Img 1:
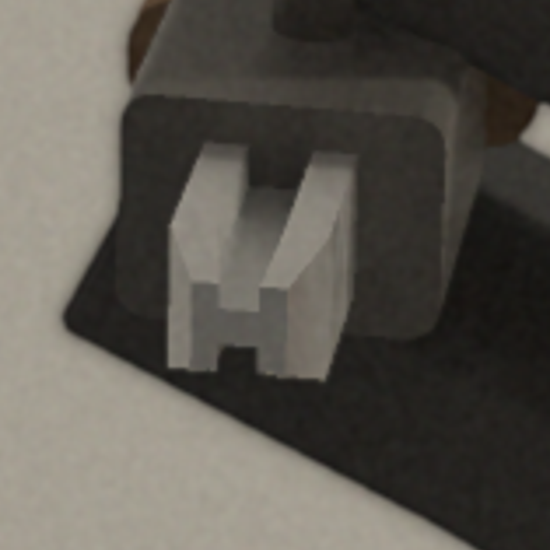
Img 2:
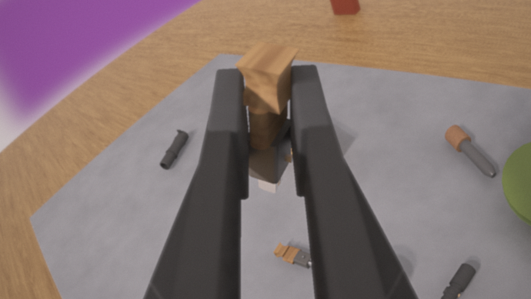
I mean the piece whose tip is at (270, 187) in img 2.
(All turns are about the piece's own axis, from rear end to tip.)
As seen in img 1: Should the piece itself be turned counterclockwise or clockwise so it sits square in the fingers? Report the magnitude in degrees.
25.4° clockwise
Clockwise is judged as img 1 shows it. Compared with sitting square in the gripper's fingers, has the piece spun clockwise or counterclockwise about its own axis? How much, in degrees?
25.4° counterclockwise
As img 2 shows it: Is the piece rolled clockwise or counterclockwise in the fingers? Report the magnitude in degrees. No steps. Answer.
25.4° clockwise
